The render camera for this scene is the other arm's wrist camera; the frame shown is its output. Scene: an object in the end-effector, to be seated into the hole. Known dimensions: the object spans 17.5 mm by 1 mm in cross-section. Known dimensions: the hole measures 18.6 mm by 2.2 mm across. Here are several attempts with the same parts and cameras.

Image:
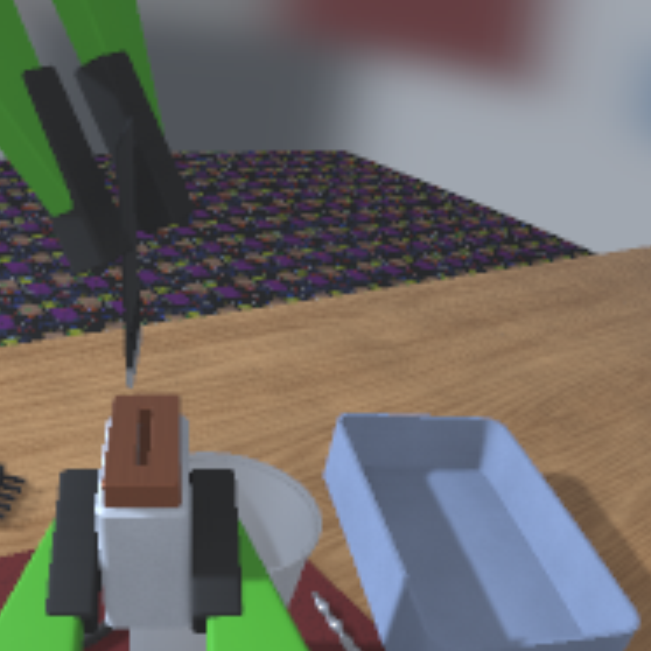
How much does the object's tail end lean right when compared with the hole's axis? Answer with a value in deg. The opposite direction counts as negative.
0
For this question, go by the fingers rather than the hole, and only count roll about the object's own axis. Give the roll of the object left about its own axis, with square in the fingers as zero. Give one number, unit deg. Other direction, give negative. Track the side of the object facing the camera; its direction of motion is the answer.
-24
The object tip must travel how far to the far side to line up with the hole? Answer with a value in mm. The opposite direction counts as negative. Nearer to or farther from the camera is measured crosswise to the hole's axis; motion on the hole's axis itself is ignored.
-7.3
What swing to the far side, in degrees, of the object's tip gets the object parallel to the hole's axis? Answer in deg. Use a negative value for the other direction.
-5
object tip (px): (135, 360)

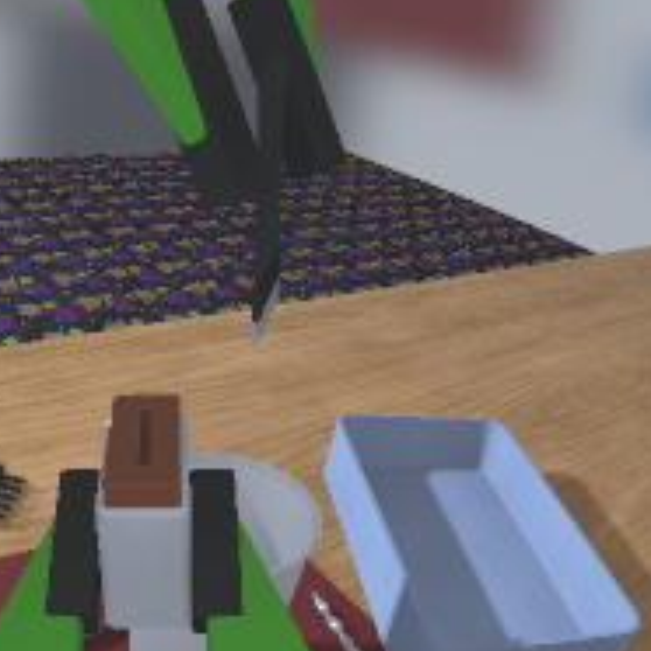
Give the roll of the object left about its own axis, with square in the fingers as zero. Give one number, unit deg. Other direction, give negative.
-24
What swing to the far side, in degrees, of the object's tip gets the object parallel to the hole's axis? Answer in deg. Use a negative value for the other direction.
-4
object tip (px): (265, 319)

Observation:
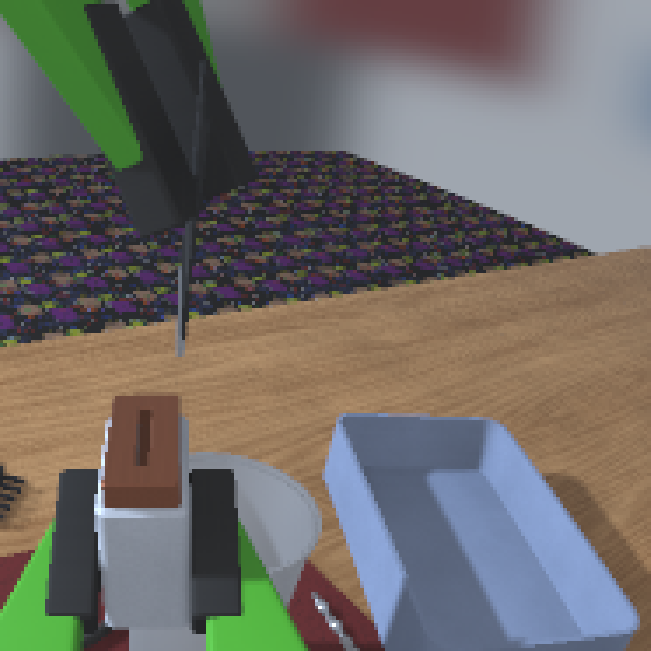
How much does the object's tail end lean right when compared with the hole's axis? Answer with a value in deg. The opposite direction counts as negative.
5
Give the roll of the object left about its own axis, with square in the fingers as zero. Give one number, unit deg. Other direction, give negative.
-29
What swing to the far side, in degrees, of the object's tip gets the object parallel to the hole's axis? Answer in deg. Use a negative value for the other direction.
-19
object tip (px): (180, 318)

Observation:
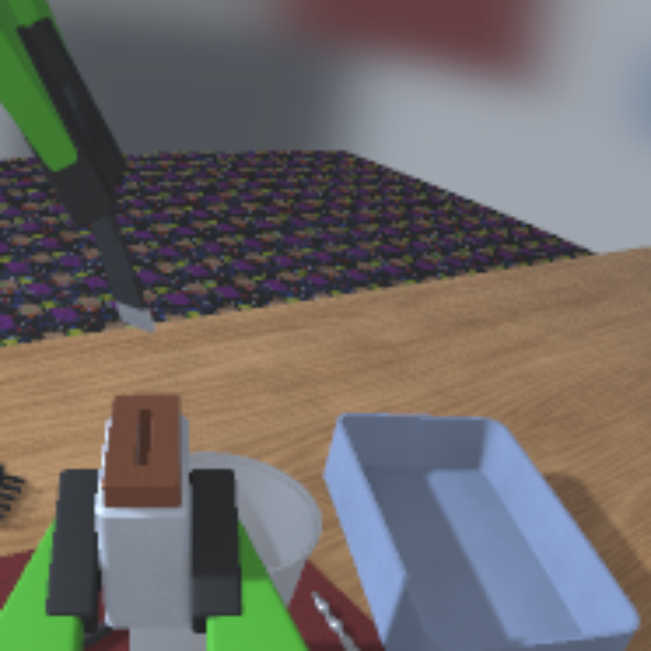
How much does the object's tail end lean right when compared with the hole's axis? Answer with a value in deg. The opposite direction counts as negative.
-16
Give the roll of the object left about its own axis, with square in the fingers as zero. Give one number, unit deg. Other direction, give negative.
-24
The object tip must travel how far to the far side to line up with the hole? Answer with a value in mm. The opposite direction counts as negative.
-6.3
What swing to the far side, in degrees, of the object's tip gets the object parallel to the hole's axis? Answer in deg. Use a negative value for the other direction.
13
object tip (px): (138, 326)

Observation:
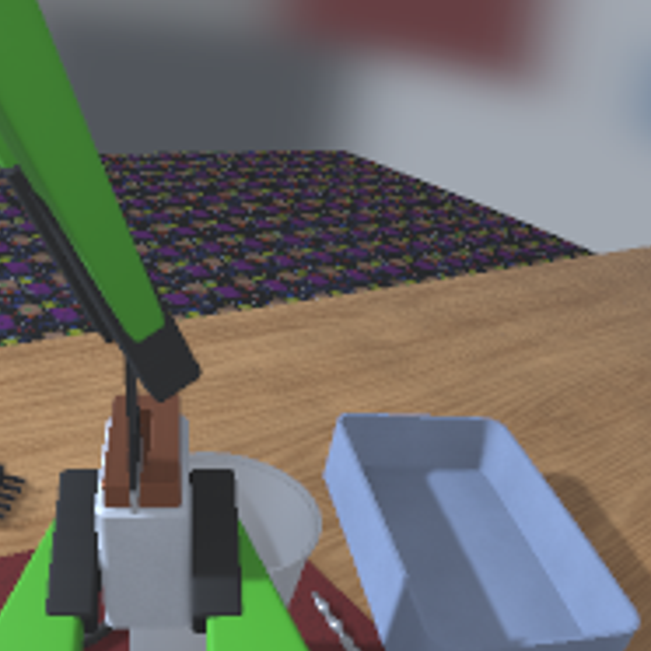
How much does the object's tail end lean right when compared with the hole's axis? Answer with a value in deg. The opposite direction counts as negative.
0
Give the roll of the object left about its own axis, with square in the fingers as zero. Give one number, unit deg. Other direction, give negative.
21
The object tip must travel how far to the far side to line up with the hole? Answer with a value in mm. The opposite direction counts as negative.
15.9
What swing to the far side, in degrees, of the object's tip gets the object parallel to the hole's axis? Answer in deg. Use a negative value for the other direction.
5
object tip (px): (136, 484)
